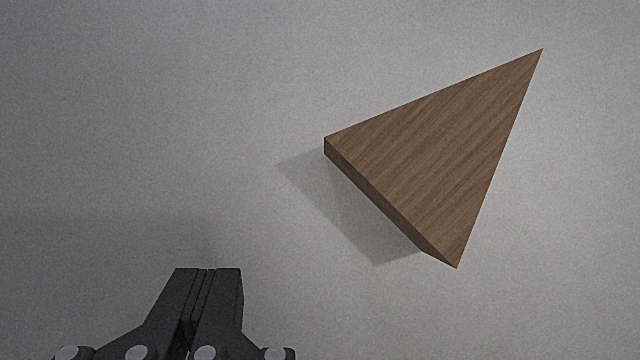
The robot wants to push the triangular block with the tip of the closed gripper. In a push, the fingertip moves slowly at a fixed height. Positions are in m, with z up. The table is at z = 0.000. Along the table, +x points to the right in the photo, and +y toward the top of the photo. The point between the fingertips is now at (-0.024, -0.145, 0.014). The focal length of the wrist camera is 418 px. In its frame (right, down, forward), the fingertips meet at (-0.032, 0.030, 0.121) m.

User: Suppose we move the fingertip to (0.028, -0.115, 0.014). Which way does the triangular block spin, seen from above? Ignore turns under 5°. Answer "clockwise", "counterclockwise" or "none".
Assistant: none
